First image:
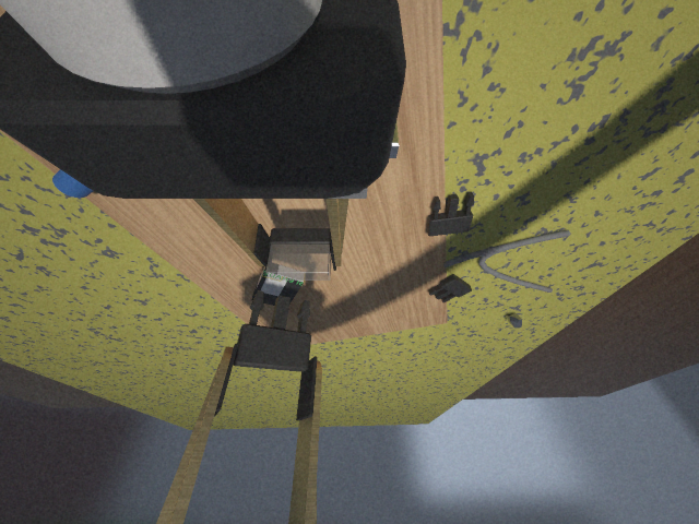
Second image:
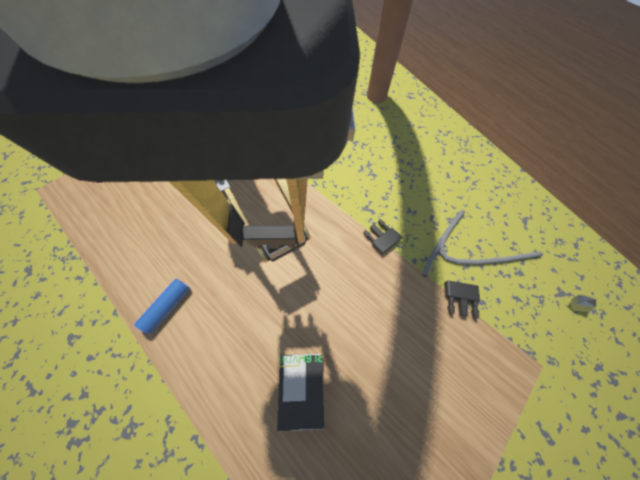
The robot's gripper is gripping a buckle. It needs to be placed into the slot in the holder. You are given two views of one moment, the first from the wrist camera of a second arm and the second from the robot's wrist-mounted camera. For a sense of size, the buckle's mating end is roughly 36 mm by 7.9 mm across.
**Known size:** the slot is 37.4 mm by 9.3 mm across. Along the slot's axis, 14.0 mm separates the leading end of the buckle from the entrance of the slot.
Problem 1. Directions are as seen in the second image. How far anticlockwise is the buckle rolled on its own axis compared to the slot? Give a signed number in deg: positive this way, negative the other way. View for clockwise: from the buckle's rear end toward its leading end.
-28

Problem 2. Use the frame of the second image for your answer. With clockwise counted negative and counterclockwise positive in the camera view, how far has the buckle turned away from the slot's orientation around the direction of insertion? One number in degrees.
-28°

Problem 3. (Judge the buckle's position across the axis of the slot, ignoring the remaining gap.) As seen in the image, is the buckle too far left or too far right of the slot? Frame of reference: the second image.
Too far left

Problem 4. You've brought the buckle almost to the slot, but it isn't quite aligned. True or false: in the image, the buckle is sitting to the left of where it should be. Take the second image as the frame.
True

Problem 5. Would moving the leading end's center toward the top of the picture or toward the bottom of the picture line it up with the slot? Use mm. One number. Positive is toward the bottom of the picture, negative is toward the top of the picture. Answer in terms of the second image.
-5.9

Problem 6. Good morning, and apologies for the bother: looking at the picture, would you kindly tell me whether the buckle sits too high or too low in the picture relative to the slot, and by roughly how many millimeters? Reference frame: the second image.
Too low, by 5.9 mm

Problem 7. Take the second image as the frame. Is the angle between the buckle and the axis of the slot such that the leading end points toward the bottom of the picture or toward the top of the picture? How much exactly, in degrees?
down, 1°
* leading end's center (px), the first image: [283, 298]
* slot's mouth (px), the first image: [299, 276]
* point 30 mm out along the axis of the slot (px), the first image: [294, 322]
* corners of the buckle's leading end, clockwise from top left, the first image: [257, 290], [309, 301], [305, 304], [255, 294]
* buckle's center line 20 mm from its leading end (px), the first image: [277, 329]
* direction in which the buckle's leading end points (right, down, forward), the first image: [0.02, -0.86, 0.51]
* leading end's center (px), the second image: [275, 244]
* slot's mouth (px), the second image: [284, 241]
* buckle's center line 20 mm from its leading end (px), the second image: [272, 239]
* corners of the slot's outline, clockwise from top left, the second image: [265, 246], [299, 228], [303, 236], [269, 254]
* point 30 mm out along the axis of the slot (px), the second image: [282, 233]
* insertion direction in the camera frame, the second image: [-0.10, 0.22, 0.97]
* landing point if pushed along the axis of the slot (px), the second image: [277, 247]
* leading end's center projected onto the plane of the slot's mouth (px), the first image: [285, 277]

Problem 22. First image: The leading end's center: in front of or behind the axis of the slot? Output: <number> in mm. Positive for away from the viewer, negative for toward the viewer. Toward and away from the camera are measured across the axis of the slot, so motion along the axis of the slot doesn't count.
+3.9
